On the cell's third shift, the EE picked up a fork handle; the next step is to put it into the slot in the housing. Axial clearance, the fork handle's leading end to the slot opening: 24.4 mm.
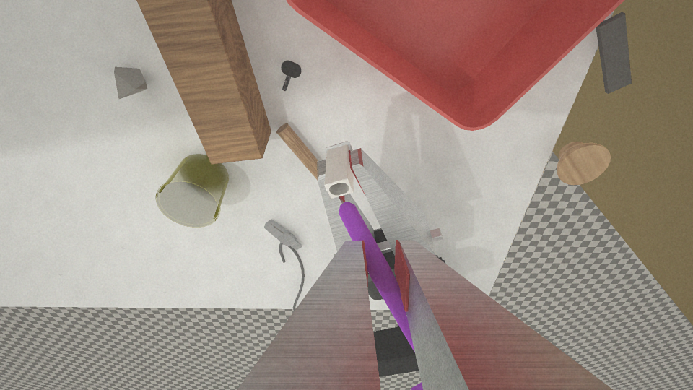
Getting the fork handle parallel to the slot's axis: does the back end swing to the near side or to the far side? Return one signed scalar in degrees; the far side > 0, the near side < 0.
-1
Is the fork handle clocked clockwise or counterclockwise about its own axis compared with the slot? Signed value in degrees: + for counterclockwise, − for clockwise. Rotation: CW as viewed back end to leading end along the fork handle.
5
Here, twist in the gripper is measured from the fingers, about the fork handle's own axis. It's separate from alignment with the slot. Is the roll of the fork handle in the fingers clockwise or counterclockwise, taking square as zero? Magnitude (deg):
Counterclockwise, 25°
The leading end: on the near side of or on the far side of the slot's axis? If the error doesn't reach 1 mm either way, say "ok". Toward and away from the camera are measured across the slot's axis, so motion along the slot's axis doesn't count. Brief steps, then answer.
Leading end at (344, 205), slot at (339, 189)
Gap along the axis ≈ 24.4 mm
Pushed straight in, it lands at (344, 176)
Its miss has a component of 13.0 px to the near side
Scale that way ≈ 1.37 px/mm
Offset = 13.0 / 1.37 = 9.5 mm
Final answer: Near side
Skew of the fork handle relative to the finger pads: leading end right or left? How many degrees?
Left, 20°
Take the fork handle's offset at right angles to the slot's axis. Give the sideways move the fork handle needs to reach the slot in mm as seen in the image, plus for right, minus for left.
-3.1 mm
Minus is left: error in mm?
3.1 mm
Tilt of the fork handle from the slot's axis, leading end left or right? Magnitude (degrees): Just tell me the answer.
Left, 20°
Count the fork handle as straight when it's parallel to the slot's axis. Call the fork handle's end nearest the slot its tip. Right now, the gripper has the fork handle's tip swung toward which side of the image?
Left
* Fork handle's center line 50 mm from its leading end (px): (386, 282)
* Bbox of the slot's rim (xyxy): [329, 182, 348, 195]
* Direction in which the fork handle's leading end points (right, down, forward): [-0.35, -0.62, 0.70]
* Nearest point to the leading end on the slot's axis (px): (338, 218)
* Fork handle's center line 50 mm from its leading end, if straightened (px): (344, 287)
